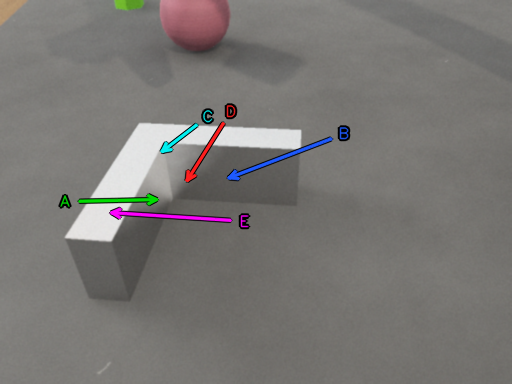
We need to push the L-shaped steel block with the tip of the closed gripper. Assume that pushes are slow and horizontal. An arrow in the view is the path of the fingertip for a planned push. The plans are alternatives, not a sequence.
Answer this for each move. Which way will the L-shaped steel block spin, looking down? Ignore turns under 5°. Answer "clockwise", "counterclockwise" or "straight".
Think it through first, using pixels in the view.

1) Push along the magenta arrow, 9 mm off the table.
Center of mass: [181, 185]
Path: [230, 220] to [111, 212]
Looking along the push, its line passes 13 mm left of the center of mass.
Pushing on the left turns it clockwise.
Answer: clockwise

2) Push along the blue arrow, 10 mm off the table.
Center of mass: [181, 185]
Path: [330, 138] to [229, 177]
Looking along the push, its line passes 1 mm left of the center of mass.
The fingertip meets that side 51° from head-on, so it slides along it, and the force ends up left of the center of mass.
That turns it clockwise.
Answer: clockwise
